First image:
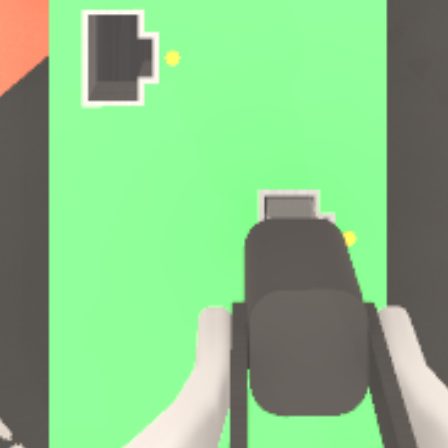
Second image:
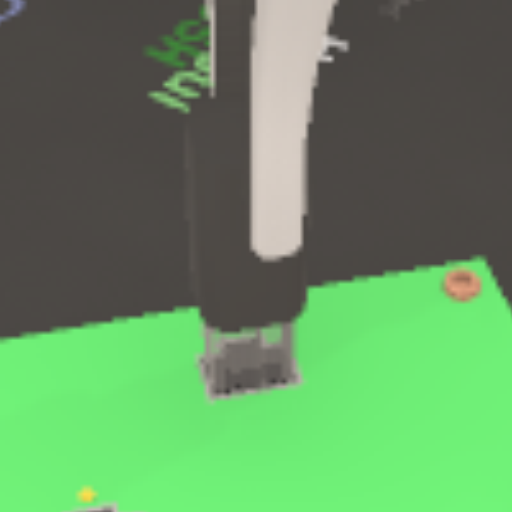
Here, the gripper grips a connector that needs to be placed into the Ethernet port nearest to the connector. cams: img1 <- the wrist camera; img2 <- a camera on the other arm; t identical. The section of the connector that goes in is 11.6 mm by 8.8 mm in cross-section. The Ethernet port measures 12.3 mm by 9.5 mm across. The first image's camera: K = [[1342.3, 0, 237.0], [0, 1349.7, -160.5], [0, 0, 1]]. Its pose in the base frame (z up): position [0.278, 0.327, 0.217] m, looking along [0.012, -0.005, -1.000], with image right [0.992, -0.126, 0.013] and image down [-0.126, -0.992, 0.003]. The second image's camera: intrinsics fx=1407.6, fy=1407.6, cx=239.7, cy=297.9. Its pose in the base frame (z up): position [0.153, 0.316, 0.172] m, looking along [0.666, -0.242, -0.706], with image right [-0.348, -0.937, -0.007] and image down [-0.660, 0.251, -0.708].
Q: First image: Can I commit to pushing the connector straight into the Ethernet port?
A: Yes. It's lined up and straight, so guide it straight in.
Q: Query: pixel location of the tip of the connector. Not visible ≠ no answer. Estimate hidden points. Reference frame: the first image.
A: (289, 238)
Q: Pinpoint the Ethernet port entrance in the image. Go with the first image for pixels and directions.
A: (288, 238)
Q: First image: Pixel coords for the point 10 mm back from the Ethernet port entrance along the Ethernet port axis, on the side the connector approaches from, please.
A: (292, 260)
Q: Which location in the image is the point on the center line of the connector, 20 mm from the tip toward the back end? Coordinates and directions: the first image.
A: (296, 283)
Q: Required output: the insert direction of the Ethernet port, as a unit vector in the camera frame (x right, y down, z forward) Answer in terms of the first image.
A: [-0.01, 0.00, 1.00]
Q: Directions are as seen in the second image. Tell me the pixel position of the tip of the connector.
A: (248, 369)
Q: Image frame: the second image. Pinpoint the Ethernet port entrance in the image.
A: (249, 370)
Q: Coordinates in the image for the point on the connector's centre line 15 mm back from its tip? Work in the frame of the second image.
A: (248, 295)
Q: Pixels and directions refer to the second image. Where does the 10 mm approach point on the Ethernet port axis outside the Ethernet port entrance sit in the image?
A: (249, 321)
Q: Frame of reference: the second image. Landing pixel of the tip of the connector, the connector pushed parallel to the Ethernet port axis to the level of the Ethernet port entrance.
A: (248, 370)
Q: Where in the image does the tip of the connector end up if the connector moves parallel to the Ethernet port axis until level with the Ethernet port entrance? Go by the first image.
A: (288, 237)
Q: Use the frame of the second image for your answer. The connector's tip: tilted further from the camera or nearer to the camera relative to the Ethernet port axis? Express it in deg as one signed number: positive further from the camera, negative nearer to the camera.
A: 0
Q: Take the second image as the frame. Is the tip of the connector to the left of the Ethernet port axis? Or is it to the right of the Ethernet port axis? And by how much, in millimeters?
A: 0.1 mm left
